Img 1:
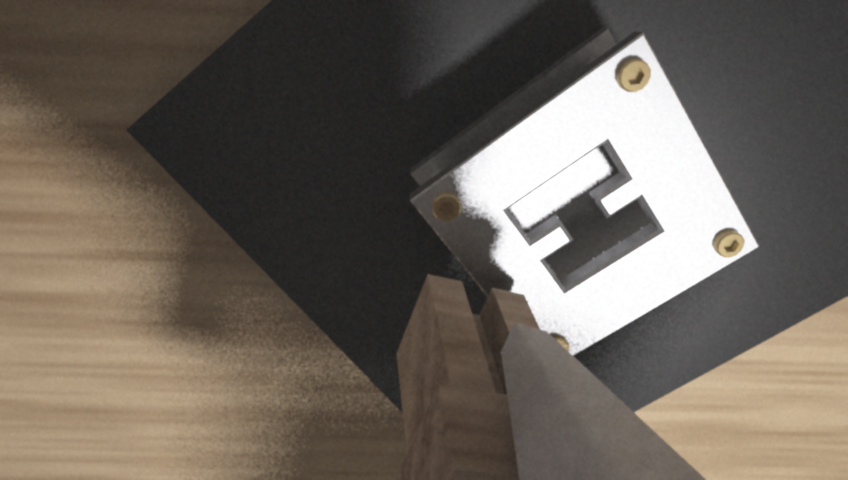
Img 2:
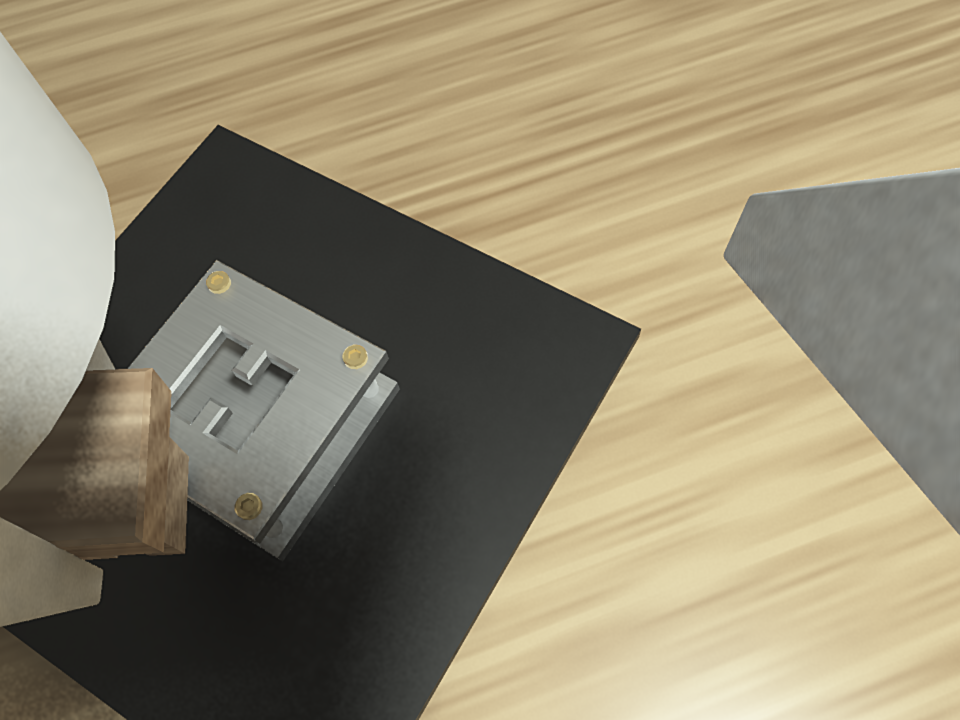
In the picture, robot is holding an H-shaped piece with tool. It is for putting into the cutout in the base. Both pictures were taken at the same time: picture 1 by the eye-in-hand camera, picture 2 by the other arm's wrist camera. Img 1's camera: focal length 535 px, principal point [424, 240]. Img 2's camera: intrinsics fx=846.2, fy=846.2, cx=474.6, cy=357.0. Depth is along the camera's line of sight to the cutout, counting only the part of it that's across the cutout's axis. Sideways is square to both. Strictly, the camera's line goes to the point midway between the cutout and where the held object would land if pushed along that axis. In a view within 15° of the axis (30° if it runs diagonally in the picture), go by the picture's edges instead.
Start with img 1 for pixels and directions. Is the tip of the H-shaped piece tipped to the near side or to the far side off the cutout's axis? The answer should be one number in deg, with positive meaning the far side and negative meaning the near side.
-9.5

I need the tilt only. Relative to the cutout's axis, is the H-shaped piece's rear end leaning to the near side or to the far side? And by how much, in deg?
9.5° to the far side

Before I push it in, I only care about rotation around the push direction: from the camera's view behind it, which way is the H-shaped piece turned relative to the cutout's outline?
Counterclockwise

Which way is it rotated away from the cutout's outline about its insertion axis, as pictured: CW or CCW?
CCW

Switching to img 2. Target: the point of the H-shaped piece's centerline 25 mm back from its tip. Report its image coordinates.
[101, 485]

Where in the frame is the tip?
[136, 506]

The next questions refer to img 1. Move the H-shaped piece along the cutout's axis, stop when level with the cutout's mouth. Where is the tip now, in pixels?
[457, 314]

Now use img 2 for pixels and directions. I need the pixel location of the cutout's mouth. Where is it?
[228, 387]

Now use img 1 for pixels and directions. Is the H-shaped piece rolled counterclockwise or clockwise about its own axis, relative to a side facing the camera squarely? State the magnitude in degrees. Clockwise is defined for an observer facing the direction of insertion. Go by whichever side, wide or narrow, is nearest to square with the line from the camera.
31.8° clockwise

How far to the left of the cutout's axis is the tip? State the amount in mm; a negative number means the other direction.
33.6

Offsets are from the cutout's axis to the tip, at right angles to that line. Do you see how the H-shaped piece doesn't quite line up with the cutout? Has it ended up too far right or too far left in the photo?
It's ended up too far left.

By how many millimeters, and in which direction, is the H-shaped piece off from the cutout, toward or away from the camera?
10.5 mm away from the camera

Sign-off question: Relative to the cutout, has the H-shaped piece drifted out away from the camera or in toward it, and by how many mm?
Out away from the camera, 10.5 mm

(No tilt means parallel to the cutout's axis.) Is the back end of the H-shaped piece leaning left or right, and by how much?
Right, 2.3°

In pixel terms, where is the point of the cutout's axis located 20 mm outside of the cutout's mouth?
[617, 261]

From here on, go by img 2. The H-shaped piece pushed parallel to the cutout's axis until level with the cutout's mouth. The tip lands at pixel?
[144, 511]

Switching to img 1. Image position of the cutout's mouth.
[584, 220]

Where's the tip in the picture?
[459, 324]

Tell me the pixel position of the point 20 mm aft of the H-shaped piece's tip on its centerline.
[477, 392]
